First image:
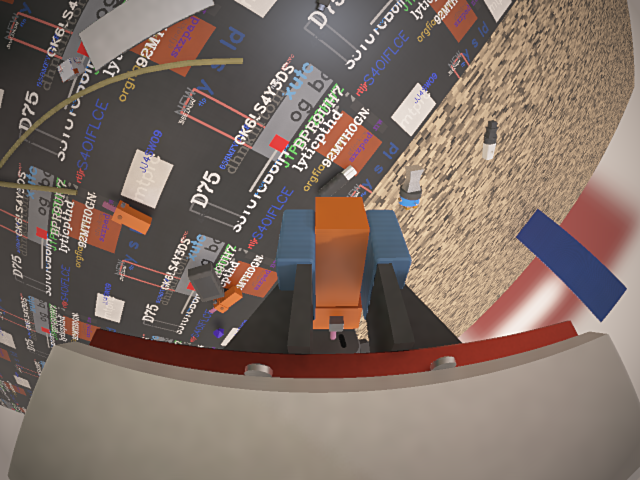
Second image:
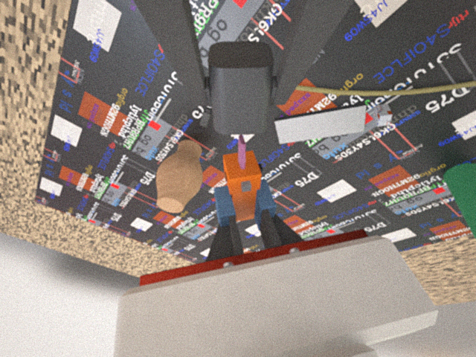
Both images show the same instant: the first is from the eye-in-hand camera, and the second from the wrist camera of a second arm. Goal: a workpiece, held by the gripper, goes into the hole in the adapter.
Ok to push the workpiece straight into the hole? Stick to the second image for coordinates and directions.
Not yet. Twist the workpiece 11° counterclockwise, as seen from its tail end. Move the workpiece 5.2 mm left. Then slide it straight in.
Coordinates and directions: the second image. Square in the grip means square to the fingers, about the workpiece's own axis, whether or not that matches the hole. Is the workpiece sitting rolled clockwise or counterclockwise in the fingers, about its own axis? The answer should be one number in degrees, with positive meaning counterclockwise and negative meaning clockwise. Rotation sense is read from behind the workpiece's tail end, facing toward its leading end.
0
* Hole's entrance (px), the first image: [342, 340]
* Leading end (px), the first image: [332, 332]
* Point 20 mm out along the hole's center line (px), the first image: [345, 317]
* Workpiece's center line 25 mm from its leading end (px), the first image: [335, 298]
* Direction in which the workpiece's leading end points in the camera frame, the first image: [0.00, 0.80, 0.60]
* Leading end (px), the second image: [242, 139]
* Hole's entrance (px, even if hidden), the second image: [231, 123]
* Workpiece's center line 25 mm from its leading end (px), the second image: [241, 173]
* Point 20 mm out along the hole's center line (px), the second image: [232, 153]
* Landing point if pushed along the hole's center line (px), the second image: [242, 123]
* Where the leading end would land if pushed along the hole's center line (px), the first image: [331, 343]
